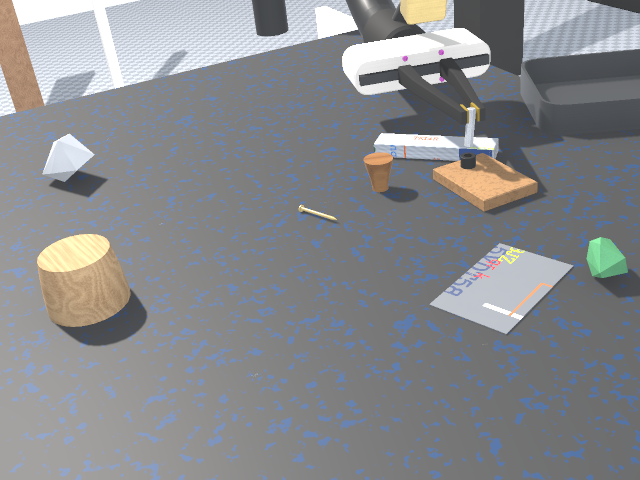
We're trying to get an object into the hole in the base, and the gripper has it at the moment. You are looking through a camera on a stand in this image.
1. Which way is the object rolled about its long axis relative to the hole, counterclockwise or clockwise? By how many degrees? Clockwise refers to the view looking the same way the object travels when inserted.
Unclear from this view: somewhere between 38 degrees clockwise and 14 degrees counterclockwise. I'd look again from closer, or from another side.

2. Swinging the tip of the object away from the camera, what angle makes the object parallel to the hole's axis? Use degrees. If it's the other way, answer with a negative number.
3

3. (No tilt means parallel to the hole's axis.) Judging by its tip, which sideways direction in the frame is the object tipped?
Left

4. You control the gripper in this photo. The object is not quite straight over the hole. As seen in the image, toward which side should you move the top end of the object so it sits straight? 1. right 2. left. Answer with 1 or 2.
2
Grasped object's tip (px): [468, 146]
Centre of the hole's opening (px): [468, 155]
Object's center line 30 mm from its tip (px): [471, 109]
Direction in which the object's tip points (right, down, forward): [0.02, 0.87, 0.48]

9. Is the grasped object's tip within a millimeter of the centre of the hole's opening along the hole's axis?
No
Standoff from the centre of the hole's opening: 9 mm
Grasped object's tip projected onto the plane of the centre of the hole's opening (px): [468, 155]
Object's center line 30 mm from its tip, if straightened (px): [468, 110]
